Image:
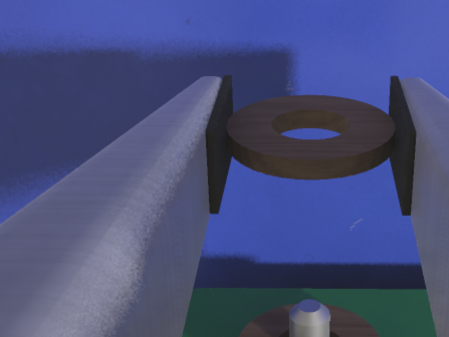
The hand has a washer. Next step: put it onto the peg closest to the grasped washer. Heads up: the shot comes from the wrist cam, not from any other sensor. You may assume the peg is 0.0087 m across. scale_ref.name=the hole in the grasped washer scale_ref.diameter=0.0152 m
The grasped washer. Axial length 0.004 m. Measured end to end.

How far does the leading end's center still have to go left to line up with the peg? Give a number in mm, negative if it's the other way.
0.0
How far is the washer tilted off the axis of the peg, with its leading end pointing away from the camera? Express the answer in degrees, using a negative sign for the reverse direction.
0
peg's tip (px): x=309, y=305
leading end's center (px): x=310, y=143
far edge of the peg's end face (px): x=309, y=299
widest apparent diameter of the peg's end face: 22 px
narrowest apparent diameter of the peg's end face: 13 px
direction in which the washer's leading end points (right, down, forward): [0.00, 0.92, 0.40]
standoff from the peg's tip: 37.6 mm
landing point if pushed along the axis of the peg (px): x=309, y=303
